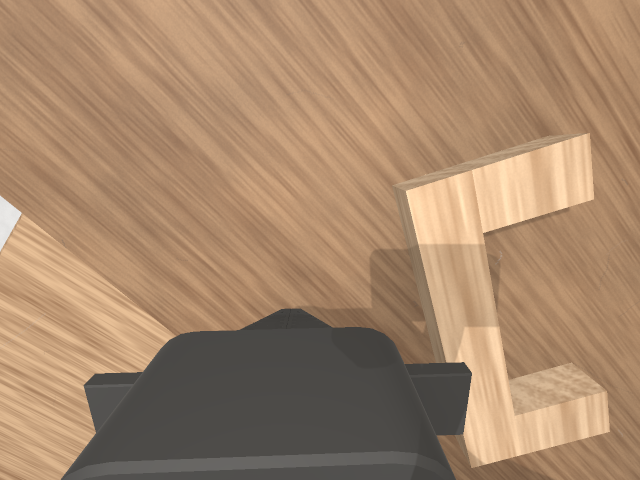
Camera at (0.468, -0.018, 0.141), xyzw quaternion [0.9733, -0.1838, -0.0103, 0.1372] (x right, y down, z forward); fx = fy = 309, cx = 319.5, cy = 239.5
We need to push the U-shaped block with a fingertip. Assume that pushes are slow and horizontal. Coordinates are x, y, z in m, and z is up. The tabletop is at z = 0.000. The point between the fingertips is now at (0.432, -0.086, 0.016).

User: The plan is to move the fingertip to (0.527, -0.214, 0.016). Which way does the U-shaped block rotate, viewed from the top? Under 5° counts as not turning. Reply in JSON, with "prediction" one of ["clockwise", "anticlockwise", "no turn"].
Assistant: {"prediction": "anticlockwise"}
